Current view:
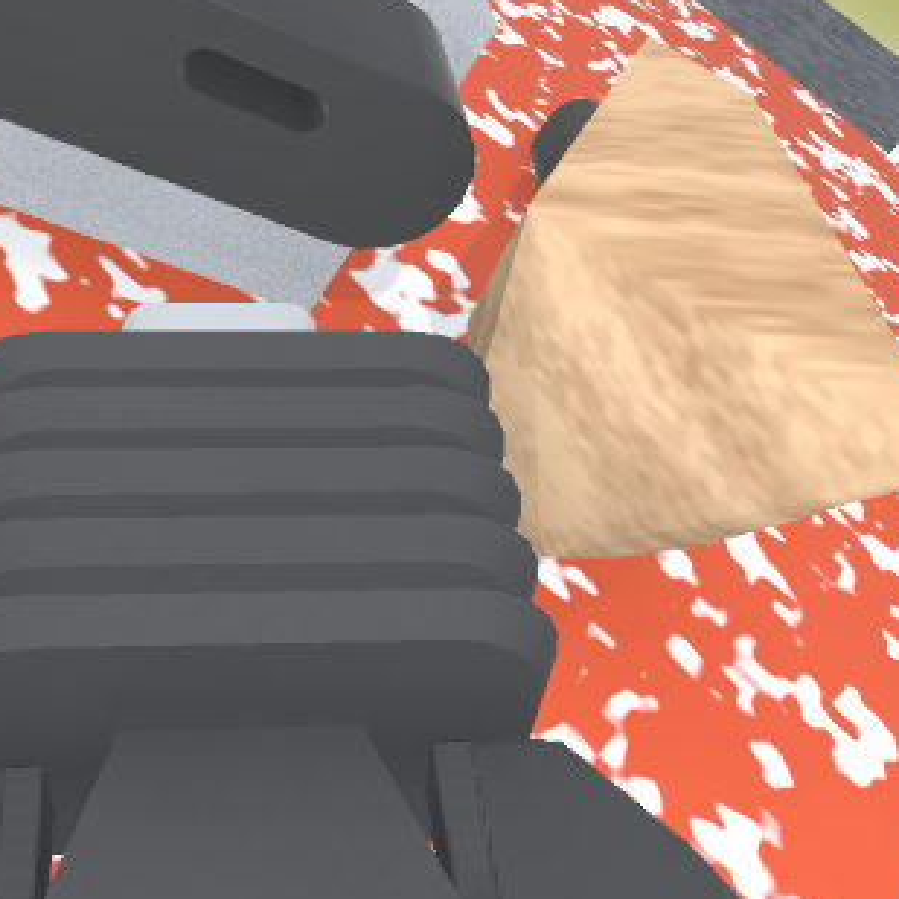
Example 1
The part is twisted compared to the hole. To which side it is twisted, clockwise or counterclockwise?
Counterclockwise

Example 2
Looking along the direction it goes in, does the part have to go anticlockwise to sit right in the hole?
No

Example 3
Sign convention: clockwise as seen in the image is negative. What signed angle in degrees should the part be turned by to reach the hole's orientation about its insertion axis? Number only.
-24

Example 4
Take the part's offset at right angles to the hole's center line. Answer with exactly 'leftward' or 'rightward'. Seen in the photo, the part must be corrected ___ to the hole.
rightward

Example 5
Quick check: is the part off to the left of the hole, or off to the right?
It's off to the left.

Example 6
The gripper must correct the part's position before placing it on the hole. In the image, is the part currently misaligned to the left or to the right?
To the left
